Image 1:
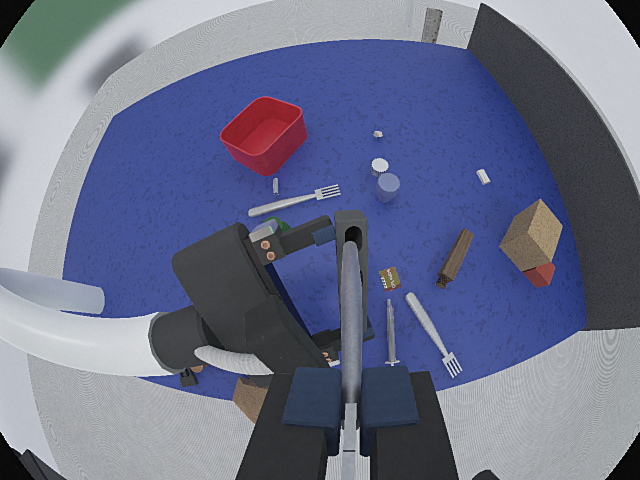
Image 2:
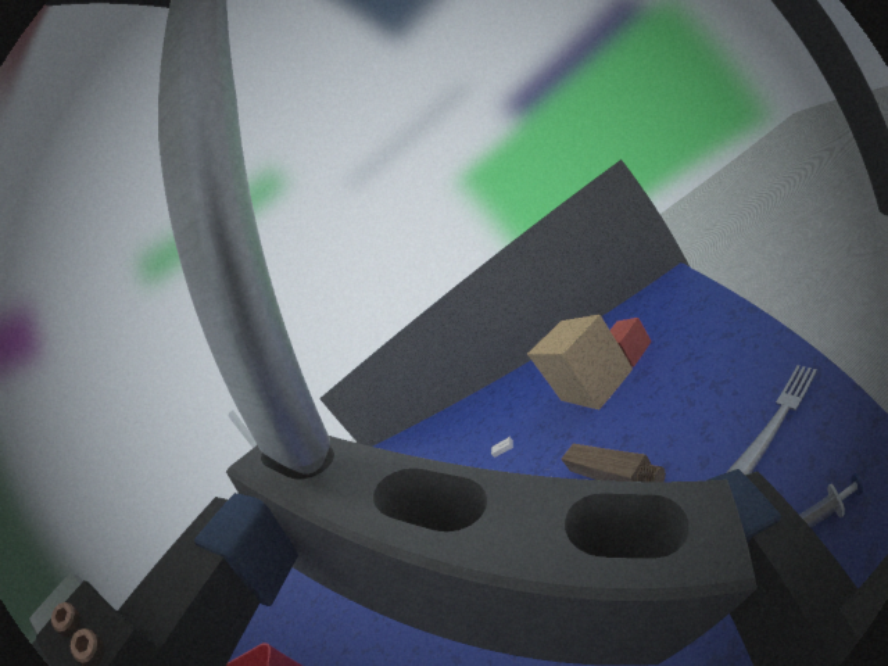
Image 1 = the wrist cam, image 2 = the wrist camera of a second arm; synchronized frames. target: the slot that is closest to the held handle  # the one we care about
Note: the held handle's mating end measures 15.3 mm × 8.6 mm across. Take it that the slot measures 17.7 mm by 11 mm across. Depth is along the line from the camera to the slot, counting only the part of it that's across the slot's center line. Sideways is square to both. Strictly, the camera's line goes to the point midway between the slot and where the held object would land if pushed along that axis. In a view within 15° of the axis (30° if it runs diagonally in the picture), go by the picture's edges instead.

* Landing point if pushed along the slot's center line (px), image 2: (308, 472)
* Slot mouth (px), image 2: (295, 455)
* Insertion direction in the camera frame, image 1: [0.03, -0.29, 0.96]
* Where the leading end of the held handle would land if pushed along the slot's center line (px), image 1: (349, 249)
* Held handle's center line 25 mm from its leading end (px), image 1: (350, 266)
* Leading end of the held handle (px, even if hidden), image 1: (350, 250)
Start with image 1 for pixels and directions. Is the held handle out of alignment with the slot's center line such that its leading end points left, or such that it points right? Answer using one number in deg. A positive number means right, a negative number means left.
4
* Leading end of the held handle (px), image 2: (302, 460)
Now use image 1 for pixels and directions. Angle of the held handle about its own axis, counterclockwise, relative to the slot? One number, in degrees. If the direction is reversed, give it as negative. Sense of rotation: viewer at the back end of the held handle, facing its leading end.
0
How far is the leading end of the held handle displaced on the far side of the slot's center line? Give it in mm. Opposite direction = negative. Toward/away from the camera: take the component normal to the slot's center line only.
5.2
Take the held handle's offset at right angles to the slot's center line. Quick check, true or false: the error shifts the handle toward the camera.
False
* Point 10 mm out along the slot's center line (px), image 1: (355, 244)
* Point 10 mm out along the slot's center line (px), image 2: (277, 412)
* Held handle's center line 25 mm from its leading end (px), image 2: (241, 328)
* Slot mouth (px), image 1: (353, 239)
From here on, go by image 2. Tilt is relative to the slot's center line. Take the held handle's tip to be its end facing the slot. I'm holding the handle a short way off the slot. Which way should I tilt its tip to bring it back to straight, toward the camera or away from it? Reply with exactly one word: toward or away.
toward
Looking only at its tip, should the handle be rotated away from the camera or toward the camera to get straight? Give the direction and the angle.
Toward the camera, 2°
